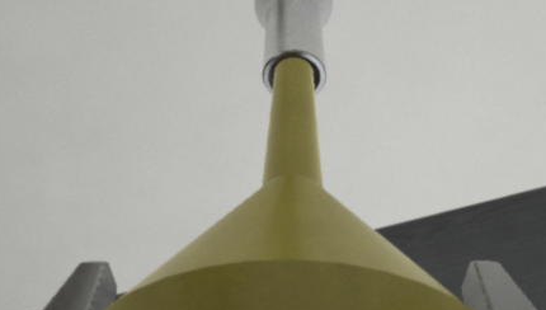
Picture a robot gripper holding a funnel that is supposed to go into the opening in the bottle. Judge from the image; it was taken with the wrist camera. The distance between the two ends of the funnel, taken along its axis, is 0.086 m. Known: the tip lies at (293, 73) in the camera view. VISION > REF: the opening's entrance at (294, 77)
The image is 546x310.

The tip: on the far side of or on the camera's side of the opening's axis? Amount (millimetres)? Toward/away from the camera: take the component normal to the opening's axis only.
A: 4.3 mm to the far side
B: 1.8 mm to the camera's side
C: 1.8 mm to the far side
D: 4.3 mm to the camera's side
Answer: D
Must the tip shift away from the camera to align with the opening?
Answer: yes
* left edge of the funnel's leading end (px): (274, 73)
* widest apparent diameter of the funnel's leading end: 38 px
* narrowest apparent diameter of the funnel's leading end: 31 px
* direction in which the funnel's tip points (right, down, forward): [0.01, -0.63, 0.78]
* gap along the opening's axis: 4.1 mm
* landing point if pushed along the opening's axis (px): (293, 64)
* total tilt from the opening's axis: 0.8 deg
